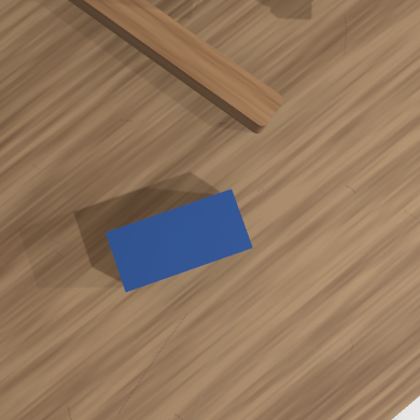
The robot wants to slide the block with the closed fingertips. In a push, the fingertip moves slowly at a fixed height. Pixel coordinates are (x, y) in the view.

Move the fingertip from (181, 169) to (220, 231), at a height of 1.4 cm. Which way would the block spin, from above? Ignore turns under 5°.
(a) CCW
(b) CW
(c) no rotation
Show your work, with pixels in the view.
In the view, it goes mostly down.
The center of mass is at (178, 240).
The push's line passes right of the center of mass.
Pushing down, right of the center of mass, turns it clockwise.
Answer: b
